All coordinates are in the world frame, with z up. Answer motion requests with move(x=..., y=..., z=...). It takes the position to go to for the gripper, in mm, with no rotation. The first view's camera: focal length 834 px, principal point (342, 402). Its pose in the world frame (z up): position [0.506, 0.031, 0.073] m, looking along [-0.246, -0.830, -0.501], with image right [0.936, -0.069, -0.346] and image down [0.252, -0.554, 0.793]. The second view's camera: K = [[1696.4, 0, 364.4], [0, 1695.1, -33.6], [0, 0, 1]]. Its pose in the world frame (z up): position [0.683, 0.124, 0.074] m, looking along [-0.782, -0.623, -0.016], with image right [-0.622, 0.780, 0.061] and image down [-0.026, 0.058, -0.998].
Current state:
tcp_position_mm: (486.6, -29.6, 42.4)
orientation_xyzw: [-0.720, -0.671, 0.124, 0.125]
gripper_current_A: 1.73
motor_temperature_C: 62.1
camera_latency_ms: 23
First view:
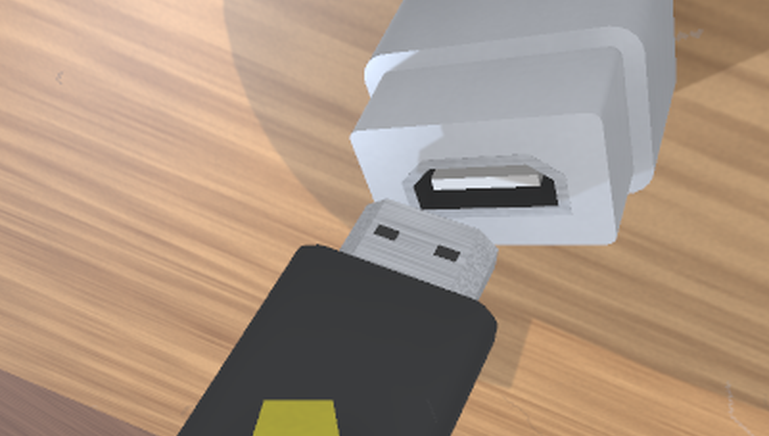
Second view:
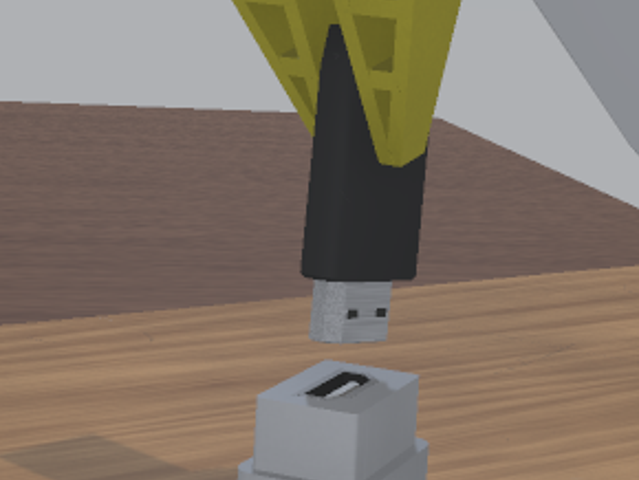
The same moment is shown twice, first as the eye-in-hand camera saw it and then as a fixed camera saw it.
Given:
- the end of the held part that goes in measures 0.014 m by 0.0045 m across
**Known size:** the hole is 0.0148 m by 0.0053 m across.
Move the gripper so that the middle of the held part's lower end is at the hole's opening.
move(x=490.0, y=-28.6, z=36.6)
